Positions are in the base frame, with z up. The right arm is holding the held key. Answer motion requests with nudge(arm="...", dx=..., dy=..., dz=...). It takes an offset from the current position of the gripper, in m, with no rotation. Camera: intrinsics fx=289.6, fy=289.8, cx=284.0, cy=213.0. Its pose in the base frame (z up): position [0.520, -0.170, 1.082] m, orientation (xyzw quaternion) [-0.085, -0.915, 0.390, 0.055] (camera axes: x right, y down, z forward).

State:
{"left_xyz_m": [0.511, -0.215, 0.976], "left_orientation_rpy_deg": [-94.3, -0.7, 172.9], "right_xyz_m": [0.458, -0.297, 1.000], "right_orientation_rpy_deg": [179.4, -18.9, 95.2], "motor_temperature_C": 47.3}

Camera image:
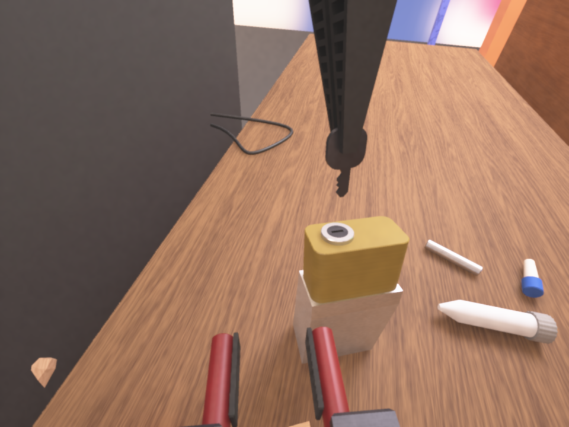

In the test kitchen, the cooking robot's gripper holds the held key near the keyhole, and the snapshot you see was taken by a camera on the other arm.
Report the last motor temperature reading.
47.3 C
